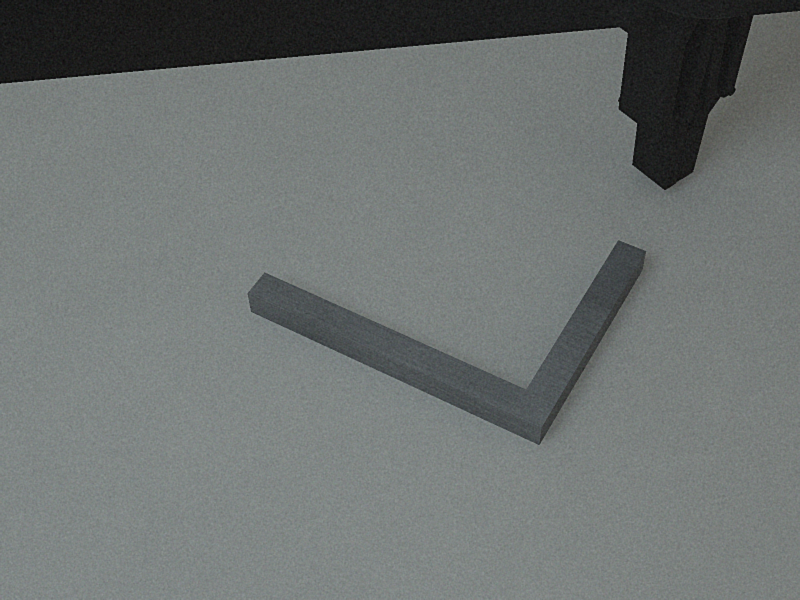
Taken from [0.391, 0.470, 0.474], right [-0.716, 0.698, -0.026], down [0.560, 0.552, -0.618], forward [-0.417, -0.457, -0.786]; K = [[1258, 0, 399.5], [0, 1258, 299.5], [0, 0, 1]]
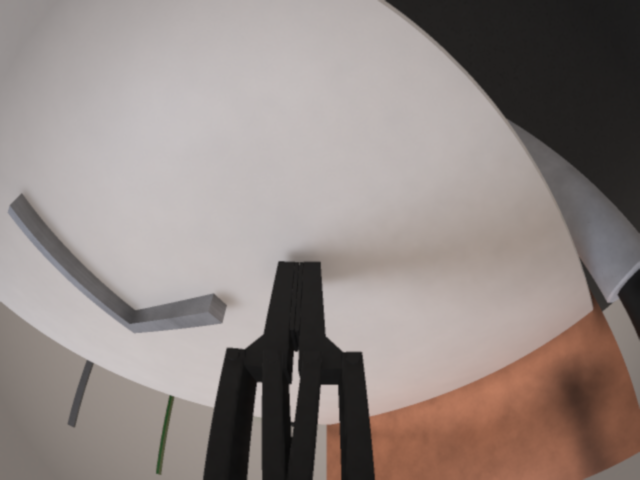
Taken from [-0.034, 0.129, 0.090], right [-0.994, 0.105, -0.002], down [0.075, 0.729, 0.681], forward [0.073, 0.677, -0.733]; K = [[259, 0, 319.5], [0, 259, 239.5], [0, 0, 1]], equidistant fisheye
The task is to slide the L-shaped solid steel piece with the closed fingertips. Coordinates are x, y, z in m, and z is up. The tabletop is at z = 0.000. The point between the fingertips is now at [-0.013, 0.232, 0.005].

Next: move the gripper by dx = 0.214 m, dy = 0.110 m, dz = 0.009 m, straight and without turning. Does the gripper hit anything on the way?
Yes.
